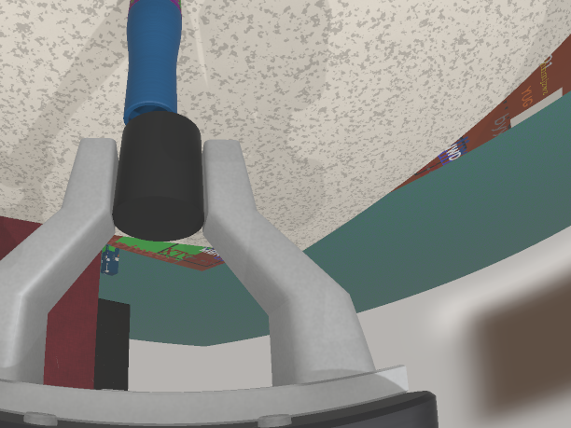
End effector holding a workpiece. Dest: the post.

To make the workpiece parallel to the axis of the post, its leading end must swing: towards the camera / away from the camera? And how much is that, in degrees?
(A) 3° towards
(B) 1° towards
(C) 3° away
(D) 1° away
A

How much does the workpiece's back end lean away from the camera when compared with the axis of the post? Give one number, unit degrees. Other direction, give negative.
-3

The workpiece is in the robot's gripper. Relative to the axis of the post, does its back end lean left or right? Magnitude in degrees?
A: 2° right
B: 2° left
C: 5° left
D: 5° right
B

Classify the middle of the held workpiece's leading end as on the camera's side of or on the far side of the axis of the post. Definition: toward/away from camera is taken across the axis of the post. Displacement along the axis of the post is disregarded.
Camera's side

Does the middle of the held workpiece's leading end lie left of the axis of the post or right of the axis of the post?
Right

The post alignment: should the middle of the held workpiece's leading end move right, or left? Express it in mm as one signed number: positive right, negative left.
-3
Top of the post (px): x=150, y=120
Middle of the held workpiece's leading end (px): x=161, y=138
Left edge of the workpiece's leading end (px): x=122, y=136
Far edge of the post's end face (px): x=150, y=137
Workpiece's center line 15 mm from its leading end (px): x=159, y=186
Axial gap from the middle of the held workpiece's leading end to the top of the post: 8 mm
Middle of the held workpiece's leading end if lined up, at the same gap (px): x=149, y=142
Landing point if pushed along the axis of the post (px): x=161, y=115
